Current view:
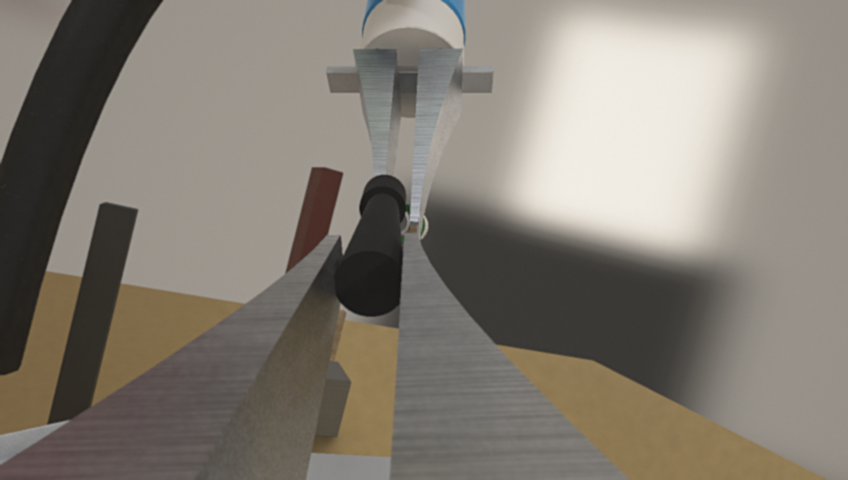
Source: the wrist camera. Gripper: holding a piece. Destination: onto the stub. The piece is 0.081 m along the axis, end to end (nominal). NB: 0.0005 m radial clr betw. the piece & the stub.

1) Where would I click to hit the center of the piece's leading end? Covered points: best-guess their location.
(384, 195)

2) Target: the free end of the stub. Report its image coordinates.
(395, 221)

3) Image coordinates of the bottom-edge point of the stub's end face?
(395, 233)

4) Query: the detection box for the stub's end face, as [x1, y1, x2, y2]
[383, 209, 407, 233]

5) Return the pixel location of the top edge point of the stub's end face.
(395, 209)

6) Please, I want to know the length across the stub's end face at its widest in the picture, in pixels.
24 px

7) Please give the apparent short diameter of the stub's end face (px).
24 px

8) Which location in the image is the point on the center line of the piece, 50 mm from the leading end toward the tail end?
(377, 240)

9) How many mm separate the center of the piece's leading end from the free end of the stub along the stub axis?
Unclear from nearly end-on: probably 6 to 29 mm. A look from the side would help.

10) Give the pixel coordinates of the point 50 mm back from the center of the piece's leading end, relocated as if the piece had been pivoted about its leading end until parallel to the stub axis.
(364, 182)

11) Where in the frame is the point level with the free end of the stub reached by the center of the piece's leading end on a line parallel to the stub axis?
(387, 197)

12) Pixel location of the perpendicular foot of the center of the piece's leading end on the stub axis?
(392, 220)

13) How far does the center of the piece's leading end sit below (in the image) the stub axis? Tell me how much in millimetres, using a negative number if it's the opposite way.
-10.3

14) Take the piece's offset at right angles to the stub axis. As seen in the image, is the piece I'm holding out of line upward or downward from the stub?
upward

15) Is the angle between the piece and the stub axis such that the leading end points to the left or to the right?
Left

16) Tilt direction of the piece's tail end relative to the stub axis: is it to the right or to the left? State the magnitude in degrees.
Right, 4 degrees

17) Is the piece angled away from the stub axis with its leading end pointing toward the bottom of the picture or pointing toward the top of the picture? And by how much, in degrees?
Up, 21 degrees
